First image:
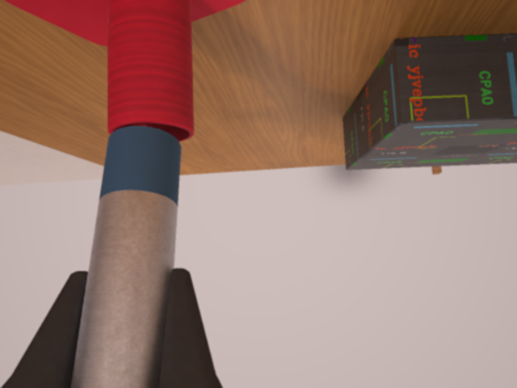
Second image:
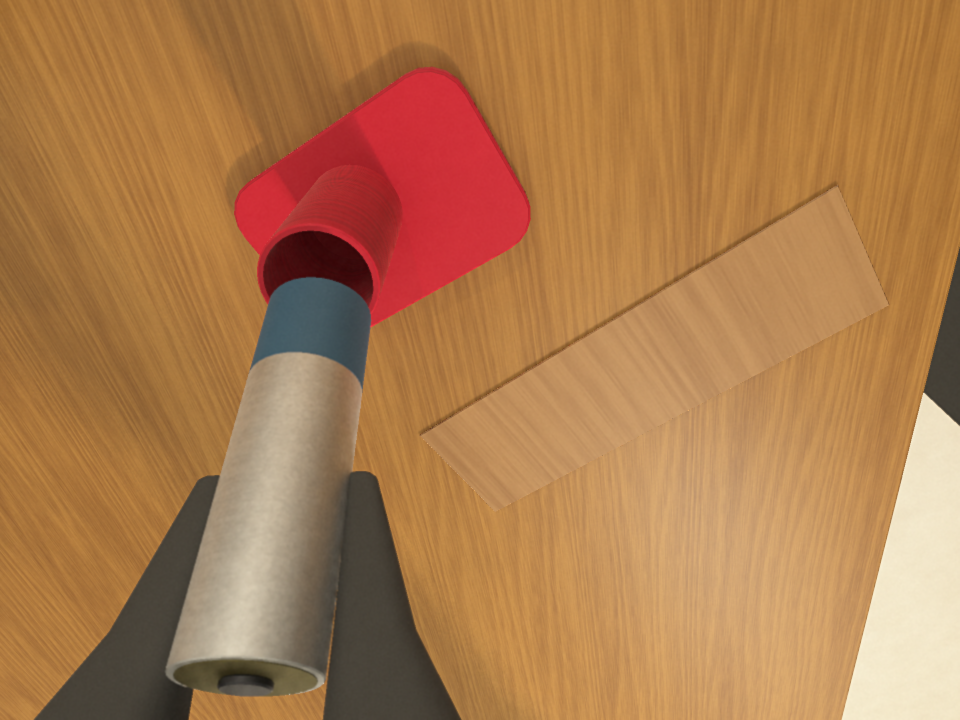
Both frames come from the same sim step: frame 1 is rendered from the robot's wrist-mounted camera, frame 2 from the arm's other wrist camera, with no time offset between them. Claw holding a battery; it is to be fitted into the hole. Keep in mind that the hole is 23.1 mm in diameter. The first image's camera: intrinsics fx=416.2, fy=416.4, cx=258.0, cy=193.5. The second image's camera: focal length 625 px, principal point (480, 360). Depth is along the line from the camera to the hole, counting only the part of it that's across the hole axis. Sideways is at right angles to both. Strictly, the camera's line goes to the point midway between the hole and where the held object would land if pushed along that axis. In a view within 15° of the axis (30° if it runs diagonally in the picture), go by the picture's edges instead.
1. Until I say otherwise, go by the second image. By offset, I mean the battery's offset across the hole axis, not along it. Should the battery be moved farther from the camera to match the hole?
No

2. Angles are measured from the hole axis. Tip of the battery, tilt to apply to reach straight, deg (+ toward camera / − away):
-15°

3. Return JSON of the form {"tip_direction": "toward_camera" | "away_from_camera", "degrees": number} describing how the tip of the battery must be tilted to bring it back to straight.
{"tip_direction": "away_from_camera", "degrees": 15}

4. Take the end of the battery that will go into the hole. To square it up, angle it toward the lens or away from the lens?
Away from the lens

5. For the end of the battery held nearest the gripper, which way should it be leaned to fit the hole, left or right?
left

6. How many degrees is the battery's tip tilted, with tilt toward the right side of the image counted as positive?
-10°

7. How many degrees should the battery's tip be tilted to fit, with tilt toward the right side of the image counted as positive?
10°

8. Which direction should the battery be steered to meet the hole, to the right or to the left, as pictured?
It should be steered to the left.

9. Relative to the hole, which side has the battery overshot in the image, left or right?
Right

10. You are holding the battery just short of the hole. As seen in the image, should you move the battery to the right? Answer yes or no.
No
